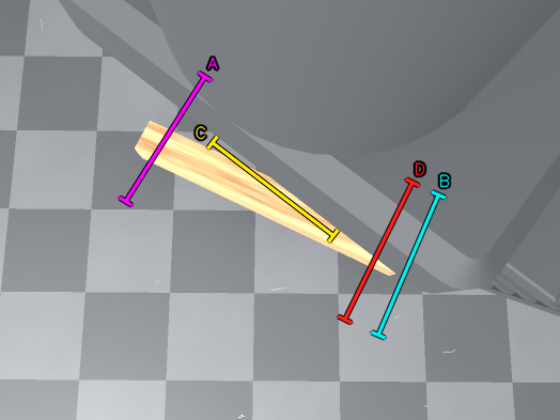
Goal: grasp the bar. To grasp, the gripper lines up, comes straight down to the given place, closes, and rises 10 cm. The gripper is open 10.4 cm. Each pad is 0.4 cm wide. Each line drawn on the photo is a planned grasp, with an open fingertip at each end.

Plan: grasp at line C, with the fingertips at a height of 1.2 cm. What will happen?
A finger hits the bar on the way in.
